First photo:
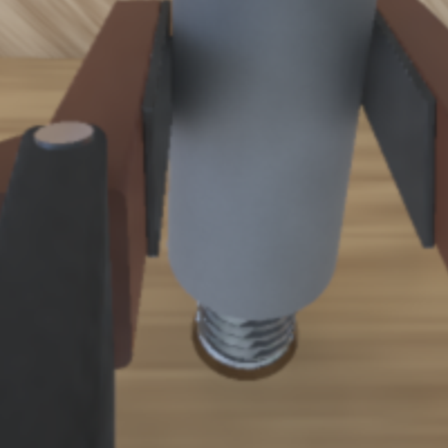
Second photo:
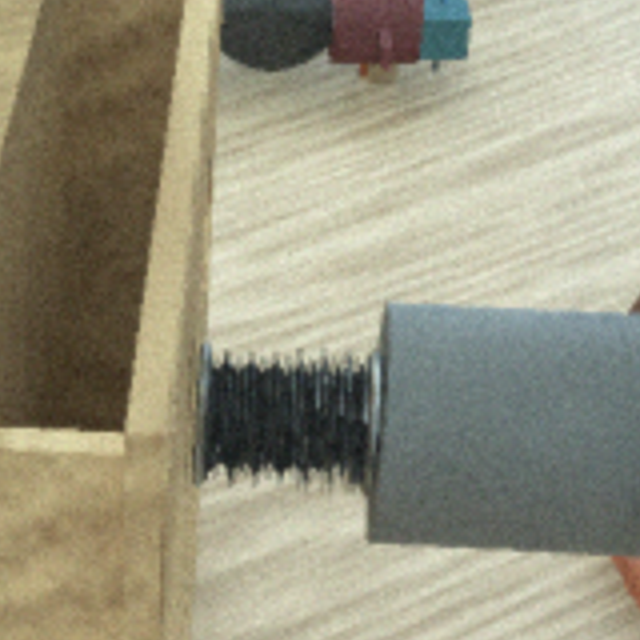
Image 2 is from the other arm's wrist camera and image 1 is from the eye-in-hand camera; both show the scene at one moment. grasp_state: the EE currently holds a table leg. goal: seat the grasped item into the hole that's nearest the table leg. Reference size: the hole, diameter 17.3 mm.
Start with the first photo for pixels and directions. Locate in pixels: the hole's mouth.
(245, 331)

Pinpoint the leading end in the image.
(245, 327)

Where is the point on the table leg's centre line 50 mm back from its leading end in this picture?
(265, 92)

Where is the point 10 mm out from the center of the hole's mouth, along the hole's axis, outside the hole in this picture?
(248, 290)

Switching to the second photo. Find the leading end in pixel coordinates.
(196, 415)

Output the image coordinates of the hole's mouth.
(189, 412)

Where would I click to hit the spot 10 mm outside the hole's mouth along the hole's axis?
(282, 417)

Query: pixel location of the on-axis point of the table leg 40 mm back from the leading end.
(573, 433)

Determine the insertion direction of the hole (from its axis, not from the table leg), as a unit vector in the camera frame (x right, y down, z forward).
[-1.00, -0.06, 0.08]

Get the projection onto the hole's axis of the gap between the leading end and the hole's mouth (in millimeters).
1 mm

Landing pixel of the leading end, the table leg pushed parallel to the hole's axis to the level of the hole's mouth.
(189, 414)

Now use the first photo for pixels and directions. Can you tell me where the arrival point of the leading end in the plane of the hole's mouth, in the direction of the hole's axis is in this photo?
(245, 330)
